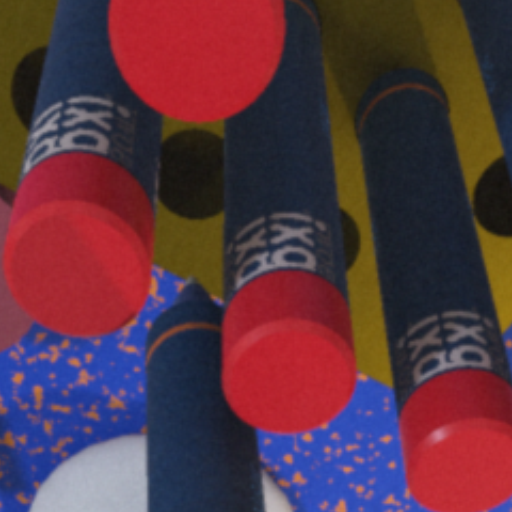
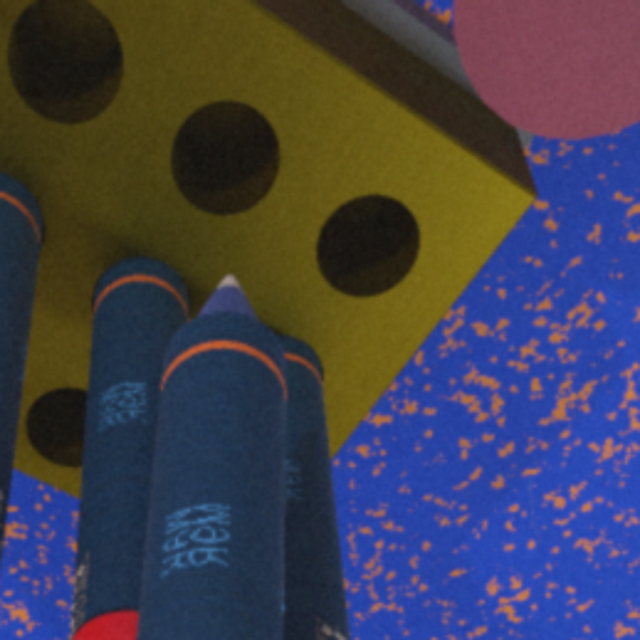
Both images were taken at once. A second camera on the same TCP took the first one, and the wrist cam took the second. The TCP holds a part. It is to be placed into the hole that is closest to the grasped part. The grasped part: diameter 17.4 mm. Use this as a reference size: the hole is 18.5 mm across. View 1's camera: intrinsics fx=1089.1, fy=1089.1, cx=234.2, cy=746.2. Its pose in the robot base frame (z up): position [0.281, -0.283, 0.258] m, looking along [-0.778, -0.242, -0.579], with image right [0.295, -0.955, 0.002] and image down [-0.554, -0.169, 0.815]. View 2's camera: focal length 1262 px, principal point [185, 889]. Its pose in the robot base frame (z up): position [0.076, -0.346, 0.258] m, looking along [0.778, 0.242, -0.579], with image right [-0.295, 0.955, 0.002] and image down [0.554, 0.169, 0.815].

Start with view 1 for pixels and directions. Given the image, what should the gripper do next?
Tilt the part's tail end 3° to the left and 3° away from the viewer, pivoting on its leading end. Then slide it straight in.
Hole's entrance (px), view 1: [195, 175]
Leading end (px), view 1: [192, 280]
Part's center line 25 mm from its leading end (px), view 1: [197, 358]
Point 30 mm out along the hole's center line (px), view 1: [192, 257]
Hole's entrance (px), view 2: [225, 160]
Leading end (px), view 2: [229, 280]
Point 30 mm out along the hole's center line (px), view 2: [229, 253]
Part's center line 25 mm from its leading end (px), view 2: [224, 383]
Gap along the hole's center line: 37.8 mm
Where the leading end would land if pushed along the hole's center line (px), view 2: [224, 160]
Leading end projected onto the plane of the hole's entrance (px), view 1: [196, 175]
